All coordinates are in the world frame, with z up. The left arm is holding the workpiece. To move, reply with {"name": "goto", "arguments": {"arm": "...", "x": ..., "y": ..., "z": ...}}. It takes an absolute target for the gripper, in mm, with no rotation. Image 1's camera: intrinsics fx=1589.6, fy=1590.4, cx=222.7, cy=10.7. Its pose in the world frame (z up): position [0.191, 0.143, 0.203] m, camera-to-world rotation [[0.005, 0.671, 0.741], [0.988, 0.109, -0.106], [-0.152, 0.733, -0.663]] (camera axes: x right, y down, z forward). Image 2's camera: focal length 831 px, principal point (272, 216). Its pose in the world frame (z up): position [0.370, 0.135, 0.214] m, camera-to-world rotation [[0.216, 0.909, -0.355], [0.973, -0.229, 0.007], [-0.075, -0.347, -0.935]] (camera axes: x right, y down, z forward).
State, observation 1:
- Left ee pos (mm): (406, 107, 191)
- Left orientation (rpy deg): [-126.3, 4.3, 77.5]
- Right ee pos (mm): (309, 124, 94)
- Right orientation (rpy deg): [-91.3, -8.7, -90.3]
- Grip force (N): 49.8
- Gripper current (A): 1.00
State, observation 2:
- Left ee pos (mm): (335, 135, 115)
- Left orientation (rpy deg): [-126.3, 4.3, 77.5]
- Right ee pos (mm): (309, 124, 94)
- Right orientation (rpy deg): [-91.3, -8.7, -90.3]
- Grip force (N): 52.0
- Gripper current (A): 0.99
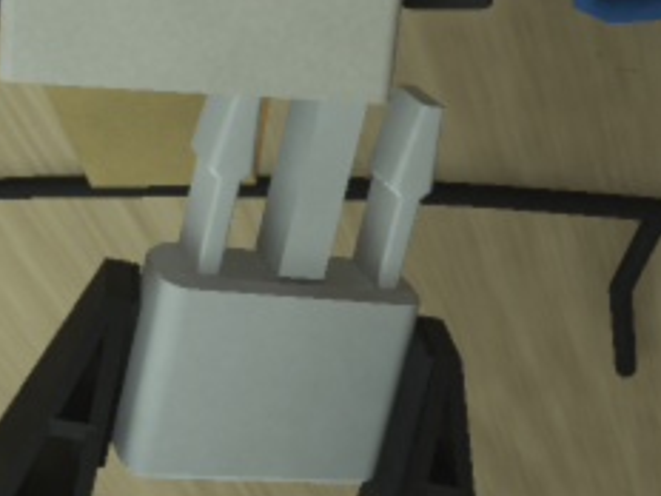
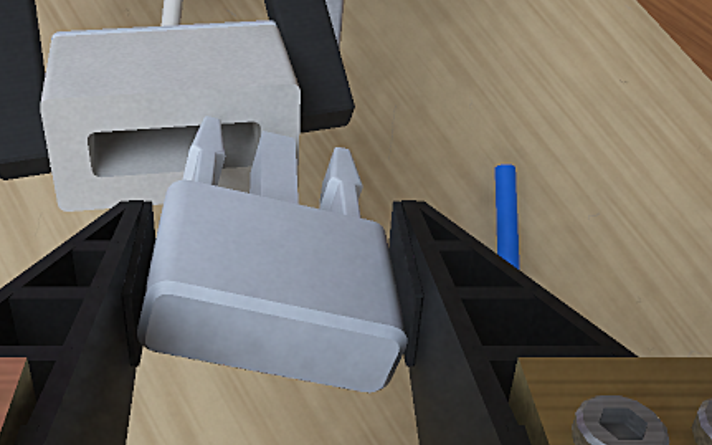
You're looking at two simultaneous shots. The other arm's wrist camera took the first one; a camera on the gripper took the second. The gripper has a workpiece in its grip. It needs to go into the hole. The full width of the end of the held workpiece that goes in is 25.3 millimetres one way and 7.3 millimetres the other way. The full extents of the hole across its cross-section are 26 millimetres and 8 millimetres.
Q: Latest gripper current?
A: 0.99 A
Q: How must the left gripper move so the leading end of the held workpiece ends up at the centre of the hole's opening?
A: {"name": "goto", "arguments": {"arm": "left", "x": 332, "y": 121, "z": 117}}
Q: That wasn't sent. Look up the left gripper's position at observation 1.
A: (406, 107, 191)
